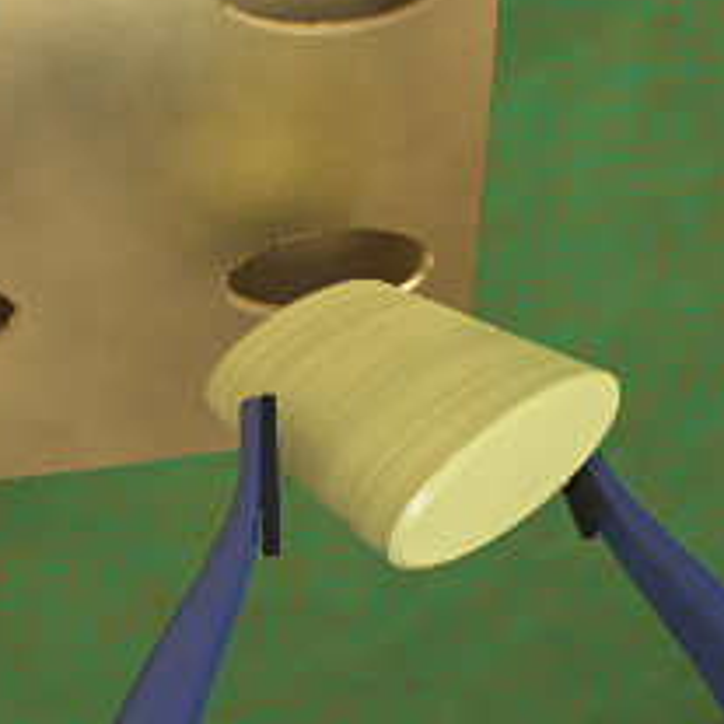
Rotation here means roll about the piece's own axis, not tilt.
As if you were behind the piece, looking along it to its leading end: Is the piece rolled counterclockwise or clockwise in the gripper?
Counterclockwise

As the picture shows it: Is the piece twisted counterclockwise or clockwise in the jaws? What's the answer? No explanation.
Counterclockwise

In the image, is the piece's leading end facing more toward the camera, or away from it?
Away

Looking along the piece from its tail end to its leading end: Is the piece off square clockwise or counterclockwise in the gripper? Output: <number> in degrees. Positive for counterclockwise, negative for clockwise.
22
